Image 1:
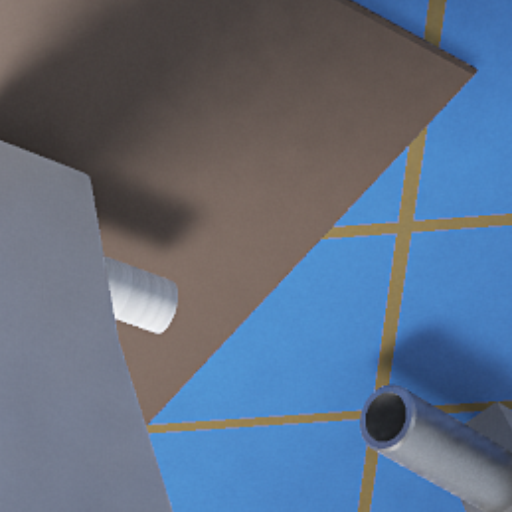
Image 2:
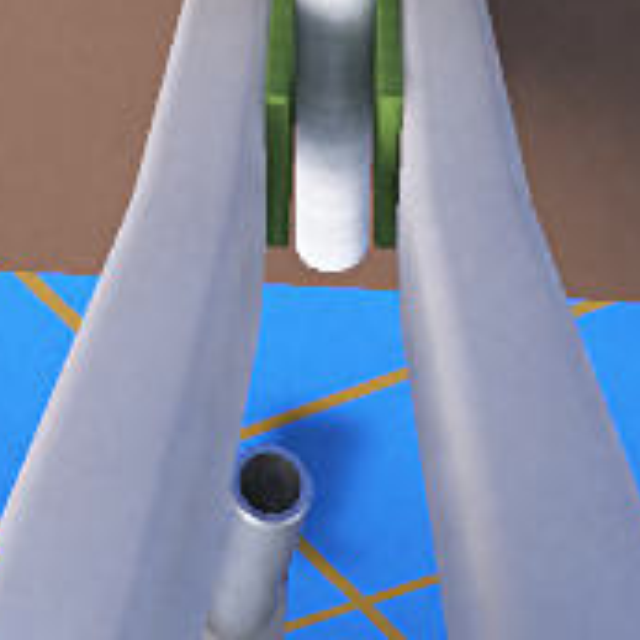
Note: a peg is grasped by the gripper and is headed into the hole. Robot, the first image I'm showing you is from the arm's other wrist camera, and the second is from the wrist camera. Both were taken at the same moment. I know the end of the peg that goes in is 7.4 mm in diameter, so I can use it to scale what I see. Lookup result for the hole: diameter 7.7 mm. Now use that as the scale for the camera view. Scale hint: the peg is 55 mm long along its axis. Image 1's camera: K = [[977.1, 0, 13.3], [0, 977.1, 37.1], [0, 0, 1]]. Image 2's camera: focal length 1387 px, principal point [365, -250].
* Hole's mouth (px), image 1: [385, 416]
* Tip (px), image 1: [163, 306]
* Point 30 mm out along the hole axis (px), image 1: [242, 334]
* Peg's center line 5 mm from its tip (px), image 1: [132, 295]
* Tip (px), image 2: [331, 241]
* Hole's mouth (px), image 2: [270, 482]
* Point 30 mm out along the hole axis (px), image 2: [319, 318]
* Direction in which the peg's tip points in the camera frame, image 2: [-0.02, 0.87, 0.50]
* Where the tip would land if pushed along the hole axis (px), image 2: [257, 494]
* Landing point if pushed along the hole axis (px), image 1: [382, 430]

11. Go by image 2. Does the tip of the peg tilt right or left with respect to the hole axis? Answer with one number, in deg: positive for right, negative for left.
+11

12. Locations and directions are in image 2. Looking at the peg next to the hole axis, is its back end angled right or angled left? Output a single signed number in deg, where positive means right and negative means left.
-11

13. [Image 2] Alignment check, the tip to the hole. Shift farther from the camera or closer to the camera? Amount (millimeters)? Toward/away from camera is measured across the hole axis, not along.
1.9 mm farther

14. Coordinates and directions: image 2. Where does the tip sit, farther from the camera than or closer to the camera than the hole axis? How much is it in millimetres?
1.9 mm closer

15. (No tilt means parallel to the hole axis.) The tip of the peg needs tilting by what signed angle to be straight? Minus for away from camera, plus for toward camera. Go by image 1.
-6°

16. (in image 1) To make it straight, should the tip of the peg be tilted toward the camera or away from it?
The tip should be tilted 6° away from the camera.

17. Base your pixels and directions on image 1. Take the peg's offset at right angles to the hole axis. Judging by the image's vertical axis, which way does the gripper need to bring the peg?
Up

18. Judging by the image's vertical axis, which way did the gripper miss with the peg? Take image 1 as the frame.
Down
